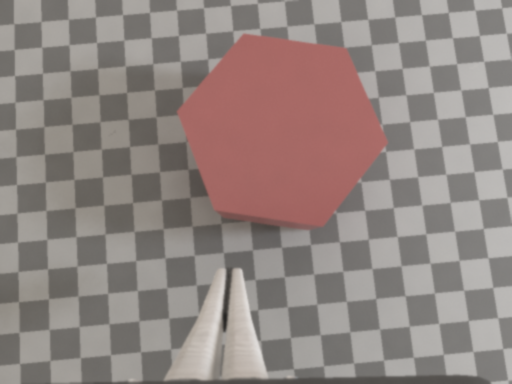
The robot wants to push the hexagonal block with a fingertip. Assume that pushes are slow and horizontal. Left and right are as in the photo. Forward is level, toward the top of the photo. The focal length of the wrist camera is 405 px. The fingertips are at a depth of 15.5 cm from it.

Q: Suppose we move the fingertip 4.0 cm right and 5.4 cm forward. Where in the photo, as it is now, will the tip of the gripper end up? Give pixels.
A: [331, 138]

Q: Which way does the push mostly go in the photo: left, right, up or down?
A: up

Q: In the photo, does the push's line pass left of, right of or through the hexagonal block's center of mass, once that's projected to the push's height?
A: Right of it

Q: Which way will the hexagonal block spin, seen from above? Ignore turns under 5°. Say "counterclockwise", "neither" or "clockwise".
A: counterclockwise
